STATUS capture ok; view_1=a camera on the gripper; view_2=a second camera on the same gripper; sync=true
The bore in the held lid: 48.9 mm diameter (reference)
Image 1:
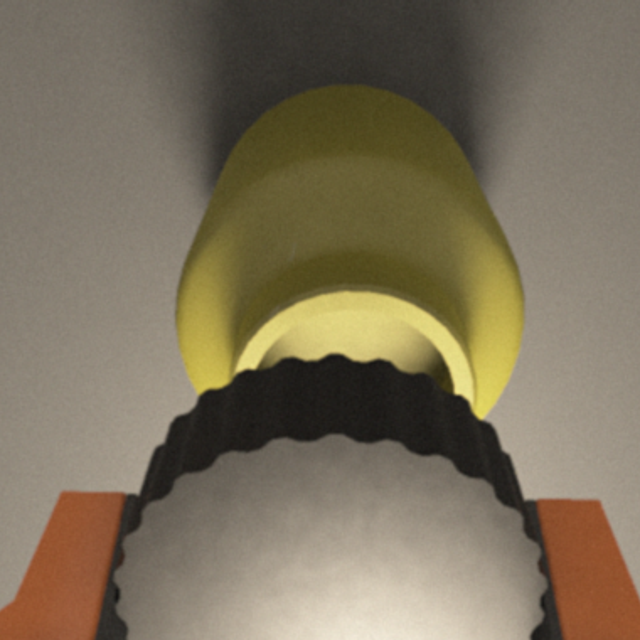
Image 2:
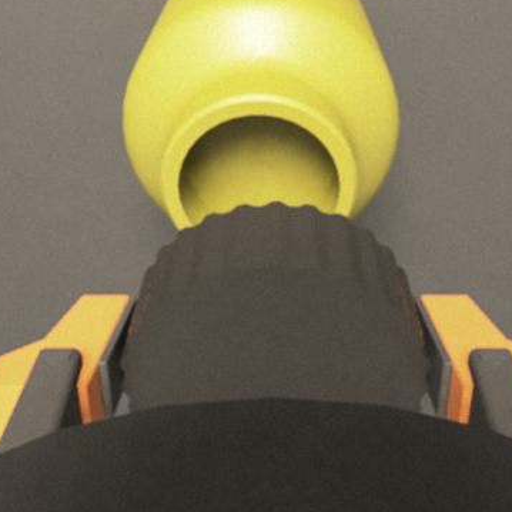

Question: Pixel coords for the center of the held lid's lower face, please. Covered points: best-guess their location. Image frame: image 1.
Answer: [331, 521]
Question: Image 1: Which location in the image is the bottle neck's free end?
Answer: [352, 406]
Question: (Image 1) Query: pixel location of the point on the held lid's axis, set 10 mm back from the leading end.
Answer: [330, 568]
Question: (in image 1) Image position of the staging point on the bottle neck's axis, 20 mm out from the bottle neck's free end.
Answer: [354, 467]
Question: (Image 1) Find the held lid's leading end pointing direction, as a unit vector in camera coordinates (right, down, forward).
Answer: [0.00, -0.62, 0.78]
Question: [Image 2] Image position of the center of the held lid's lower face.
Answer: [275, 319]
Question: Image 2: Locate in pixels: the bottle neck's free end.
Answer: [259, 191]
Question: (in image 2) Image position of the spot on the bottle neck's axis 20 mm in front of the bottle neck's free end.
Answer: [257, 236]
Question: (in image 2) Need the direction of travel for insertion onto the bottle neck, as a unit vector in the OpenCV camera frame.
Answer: [0.00, -0.60, 0.80]
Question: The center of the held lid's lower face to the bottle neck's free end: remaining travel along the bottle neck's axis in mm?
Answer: 41.1 mm
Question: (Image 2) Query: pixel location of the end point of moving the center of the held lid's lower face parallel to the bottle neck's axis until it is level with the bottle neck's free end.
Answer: [275, 210]
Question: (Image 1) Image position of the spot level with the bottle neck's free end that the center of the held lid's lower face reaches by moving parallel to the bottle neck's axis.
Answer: [332, 381]
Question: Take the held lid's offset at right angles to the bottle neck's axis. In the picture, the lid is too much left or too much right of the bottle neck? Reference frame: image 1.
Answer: Too much left
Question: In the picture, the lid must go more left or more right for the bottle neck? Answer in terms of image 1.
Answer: More right
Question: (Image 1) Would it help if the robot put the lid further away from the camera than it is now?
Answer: Yes
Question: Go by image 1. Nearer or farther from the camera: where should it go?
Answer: farther
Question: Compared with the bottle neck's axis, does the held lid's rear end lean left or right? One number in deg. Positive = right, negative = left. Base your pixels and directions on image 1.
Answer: 0
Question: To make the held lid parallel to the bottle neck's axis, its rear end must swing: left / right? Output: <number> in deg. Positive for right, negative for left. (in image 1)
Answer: 0
